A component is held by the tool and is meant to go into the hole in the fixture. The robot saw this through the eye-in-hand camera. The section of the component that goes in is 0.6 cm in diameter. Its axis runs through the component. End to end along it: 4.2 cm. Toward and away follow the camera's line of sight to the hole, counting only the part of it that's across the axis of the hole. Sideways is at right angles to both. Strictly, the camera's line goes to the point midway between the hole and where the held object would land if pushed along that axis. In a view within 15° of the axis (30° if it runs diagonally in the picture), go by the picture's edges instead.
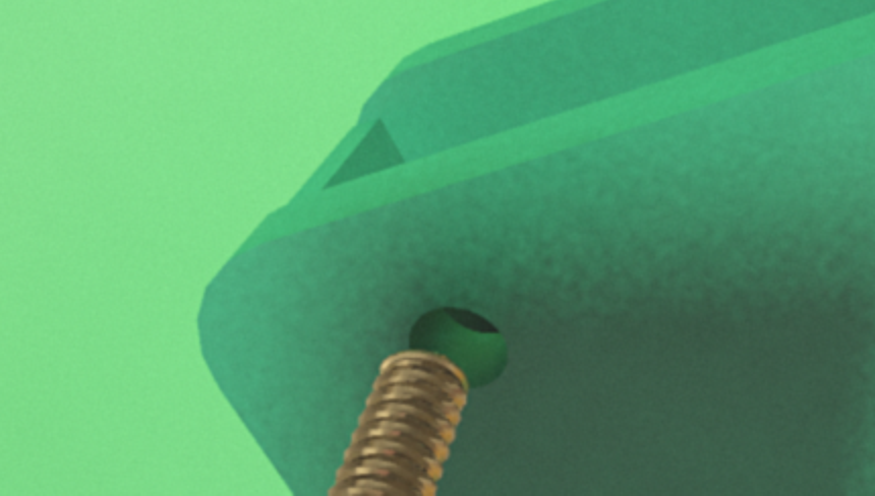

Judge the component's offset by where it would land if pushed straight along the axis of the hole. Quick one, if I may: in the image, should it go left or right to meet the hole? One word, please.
right

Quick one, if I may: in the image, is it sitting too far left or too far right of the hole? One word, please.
left

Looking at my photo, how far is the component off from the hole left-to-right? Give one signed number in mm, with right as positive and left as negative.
-1.1 mm

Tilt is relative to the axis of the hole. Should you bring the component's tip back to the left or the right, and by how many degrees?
The right, 5°

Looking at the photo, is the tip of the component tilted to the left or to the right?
To the left.

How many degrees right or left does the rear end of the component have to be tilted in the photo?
5° left.

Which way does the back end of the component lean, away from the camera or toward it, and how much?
Away from the camera, 10 degrees.

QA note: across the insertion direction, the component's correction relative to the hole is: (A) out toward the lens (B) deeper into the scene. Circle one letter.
A

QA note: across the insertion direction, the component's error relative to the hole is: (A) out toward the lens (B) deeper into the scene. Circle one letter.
B
